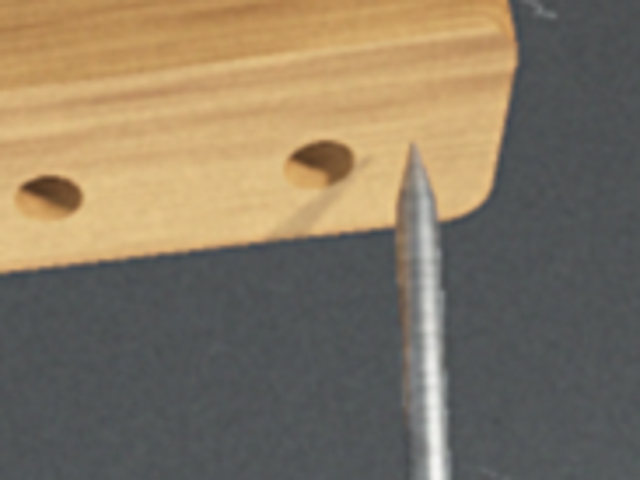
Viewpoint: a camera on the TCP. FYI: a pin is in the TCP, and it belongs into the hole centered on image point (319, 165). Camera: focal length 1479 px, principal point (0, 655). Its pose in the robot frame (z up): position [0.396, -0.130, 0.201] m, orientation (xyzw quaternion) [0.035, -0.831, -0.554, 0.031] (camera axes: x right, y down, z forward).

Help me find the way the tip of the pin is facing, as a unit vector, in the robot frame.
[0.06, -0.35, -0.93]
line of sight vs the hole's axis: 50°
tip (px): (413, 143)
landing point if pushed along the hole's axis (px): (410, 124)
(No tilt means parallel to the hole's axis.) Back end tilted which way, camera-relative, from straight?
Away from the camera.
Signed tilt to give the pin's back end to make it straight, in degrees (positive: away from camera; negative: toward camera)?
-20°
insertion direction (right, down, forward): [-0.01, -0.92, 0.38]
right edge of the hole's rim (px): (355, 157)
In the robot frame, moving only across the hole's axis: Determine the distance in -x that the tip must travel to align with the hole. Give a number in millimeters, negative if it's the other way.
-6.2
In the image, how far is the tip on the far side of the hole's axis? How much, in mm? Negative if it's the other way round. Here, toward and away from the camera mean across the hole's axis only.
-2.7
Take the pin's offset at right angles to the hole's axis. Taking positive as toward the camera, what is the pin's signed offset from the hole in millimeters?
+2.7 mm
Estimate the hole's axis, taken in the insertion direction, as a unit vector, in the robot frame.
[0.00, 0.00, -1.00]
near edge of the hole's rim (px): (314, 141)
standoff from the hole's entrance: 2.0 mm
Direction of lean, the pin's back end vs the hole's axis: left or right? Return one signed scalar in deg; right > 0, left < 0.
-5
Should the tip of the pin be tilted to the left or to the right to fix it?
The tip should be tilted to the left.
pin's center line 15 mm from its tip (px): (421, 321)
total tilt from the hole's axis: 21°
